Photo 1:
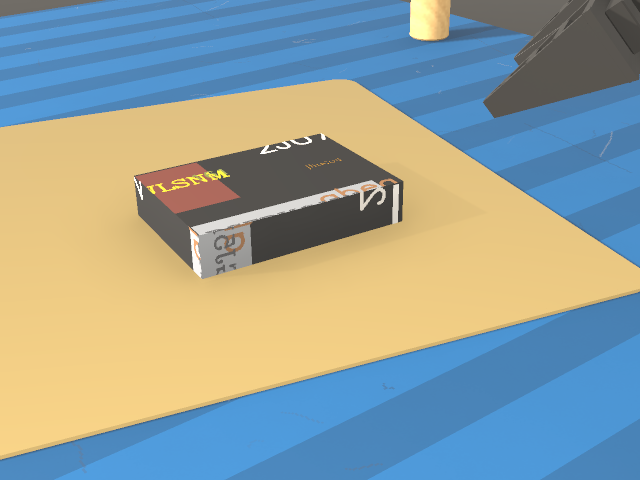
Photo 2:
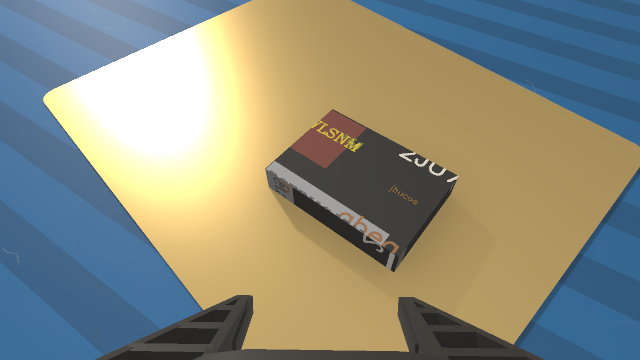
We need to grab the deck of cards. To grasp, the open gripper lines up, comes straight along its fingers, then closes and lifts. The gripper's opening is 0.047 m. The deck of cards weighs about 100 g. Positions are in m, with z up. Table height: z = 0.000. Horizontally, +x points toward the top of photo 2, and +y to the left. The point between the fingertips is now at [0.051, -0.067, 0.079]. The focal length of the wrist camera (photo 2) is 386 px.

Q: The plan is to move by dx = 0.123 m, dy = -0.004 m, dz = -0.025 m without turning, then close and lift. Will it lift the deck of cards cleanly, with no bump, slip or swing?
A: No.
